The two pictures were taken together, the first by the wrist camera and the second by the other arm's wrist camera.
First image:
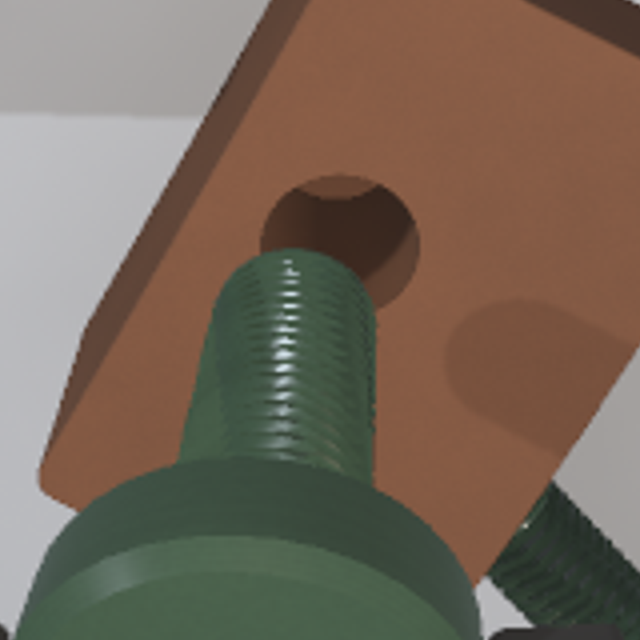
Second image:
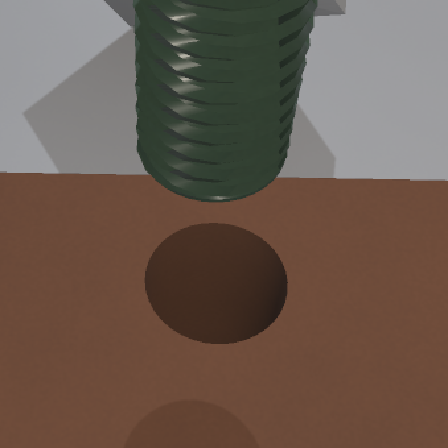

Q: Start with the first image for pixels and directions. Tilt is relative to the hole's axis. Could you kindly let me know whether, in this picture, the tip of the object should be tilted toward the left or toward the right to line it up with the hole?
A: The tip should be tilted toward the left.
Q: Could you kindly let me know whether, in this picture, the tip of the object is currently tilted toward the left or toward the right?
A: The tip is tilted toward the right.
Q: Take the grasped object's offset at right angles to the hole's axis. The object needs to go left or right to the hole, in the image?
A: Right
